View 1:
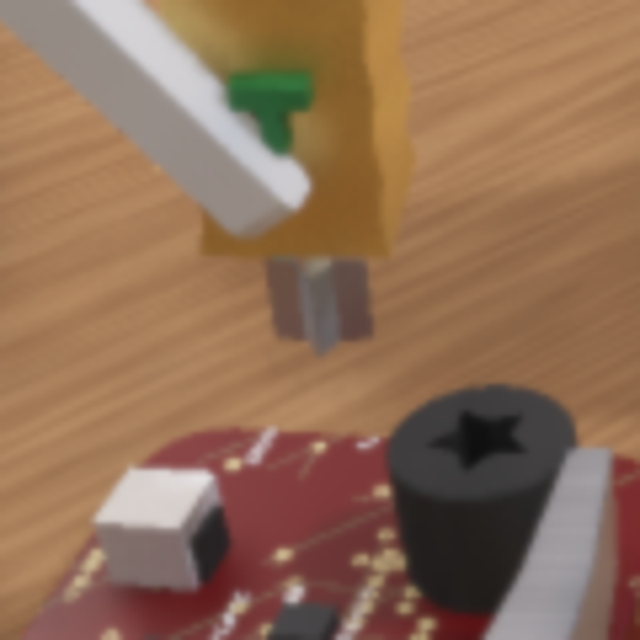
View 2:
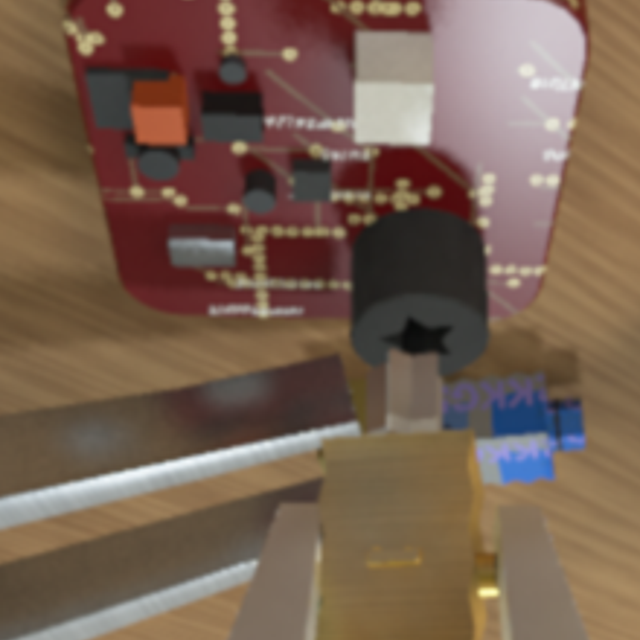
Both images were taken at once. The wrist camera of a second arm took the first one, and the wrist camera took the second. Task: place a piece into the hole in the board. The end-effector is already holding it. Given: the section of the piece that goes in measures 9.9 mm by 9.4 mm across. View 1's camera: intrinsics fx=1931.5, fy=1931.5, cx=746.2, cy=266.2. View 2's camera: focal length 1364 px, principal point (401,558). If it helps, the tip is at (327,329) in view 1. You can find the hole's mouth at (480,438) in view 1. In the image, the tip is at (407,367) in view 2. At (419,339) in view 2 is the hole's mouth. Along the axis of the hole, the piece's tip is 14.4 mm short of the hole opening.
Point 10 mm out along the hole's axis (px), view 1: (468,359)
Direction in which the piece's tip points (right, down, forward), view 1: [-0.02, 0.84, 0.55]
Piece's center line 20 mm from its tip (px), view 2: (405,508)
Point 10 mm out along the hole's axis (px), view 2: (420,398)
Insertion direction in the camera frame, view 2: [0.00, -0.89, 0.46]
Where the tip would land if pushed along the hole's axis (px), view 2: (406,278)
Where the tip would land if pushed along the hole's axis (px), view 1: (350,443)
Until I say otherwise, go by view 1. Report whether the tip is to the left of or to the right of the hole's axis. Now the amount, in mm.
13.2 mm left
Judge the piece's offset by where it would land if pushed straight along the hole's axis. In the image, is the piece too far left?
Yes
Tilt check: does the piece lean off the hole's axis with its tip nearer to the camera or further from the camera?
Further
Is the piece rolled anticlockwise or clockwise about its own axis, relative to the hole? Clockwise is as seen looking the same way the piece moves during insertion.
Anticlockwise
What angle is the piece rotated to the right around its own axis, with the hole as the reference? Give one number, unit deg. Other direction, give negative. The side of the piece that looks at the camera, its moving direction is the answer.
10
